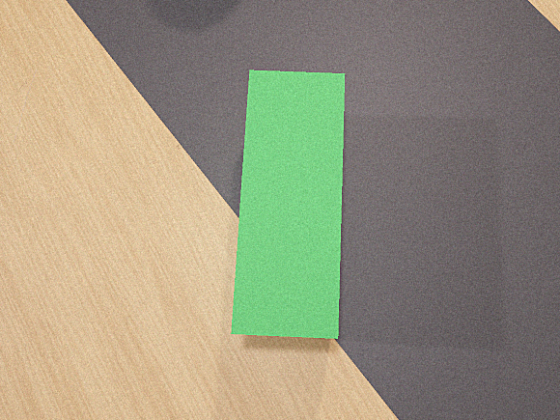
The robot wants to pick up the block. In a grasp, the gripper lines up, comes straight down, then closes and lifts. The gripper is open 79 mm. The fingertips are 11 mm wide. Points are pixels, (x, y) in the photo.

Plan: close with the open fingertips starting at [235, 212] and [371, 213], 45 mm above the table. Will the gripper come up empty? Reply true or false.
false
